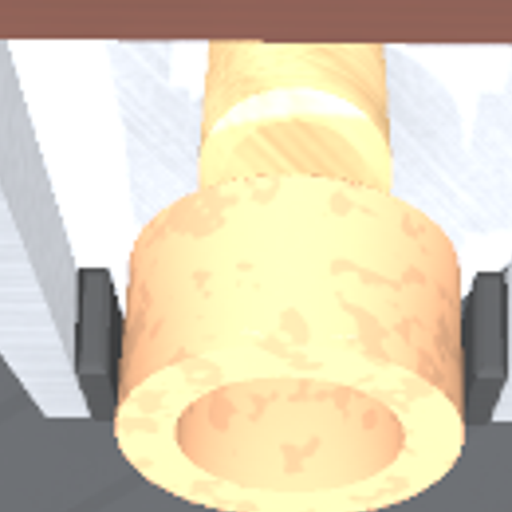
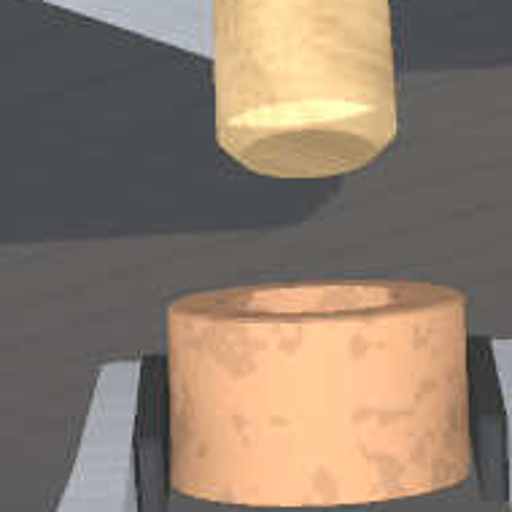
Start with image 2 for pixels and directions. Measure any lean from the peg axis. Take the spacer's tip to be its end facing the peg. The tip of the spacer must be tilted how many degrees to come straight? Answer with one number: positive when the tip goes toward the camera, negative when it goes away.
-23.7°
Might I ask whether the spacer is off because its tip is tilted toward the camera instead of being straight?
Yes
